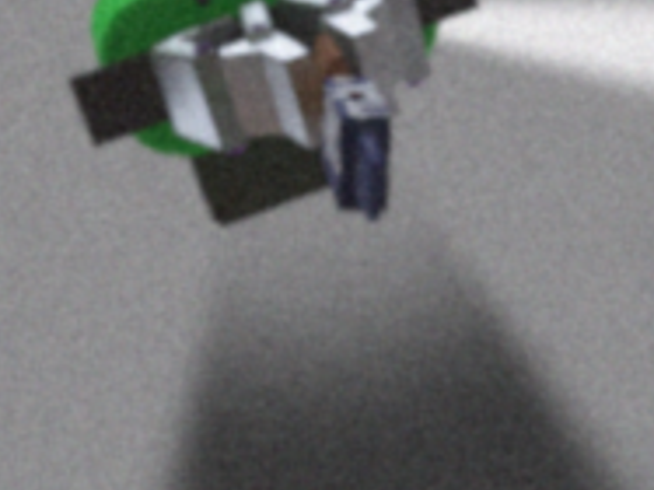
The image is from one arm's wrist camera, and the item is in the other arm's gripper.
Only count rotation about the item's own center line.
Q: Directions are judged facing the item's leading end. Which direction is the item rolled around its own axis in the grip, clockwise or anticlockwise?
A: clockwise
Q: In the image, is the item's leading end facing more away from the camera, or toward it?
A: toward
